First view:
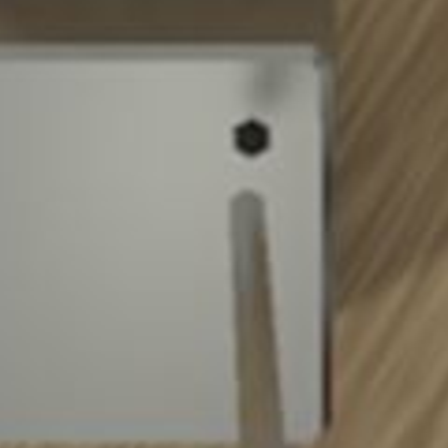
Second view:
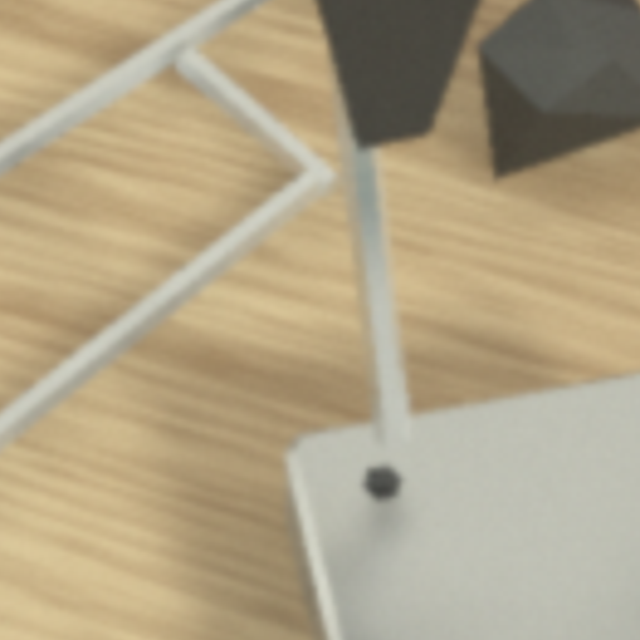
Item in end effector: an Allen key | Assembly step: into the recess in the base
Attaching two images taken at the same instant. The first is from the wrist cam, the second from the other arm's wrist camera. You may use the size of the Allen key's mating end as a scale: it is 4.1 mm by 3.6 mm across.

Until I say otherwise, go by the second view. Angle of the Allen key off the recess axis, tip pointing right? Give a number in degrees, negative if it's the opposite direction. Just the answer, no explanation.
6
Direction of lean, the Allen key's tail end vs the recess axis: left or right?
left
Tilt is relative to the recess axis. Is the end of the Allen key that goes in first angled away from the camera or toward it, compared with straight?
toward
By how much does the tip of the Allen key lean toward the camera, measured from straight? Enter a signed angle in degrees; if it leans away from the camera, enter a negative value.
7°
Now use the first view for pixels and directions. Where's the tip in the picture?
x=246, y=206
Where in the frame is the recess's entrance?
x=251, y=138
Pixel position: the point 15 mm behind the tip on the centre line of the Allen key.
x=252, y=308
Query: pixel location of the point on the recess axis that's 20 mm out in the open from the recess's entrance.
x=230, y=272
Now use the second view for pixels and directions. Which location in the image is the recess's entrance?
x=382, y=482
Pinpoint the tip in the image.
x=392, y=437
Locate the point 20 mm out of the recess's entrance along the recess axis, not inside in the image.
x=387, y=395
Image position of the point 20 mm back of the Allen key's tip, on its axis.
x=380, y=325
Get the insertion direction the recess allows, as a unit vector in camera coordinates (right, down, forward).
[0.05, 0.62, 0.78]
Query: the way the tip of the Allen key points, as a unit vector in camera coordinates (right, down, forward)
[0.14, 0.71, 0.69]
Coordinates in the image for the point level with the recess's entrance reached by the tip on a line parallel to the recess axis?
x=390, y=478
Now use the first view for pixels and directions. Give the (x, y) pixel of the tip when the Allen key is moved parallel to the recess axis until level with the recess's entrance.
x=255, y=147
